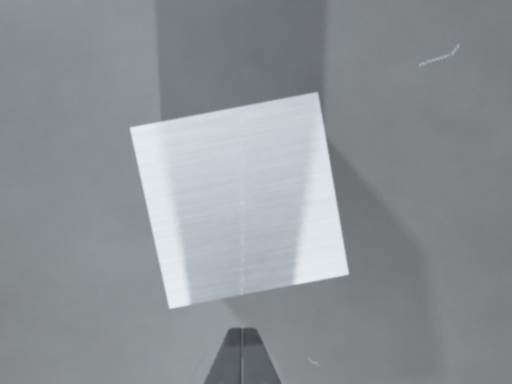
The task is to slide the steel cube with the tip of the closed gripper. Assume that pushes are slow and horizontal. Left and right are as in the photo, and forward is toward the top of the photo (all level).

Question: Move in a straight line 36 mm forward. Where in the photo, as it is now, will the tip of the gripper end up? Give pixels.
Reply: (242, 236)

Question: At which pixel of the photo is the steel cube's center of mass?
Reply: (242, 191)

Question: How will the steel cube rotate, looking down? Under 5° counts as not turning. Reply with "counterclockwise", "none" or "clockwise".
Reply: none

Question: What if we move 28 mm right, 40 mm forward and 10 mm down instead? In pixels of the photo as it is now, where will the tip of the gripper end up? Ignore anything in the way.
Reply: (315, 219)

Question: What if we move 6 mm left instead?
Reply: (226, 332)

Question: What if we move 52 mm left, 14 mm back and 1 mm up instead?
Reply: (99, 373)

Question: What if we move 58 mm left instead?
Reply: (80, 334)

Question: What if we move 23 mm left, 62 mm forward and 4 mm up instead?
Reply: (174, 163)

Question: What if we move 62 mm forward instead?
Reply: (241, 161)
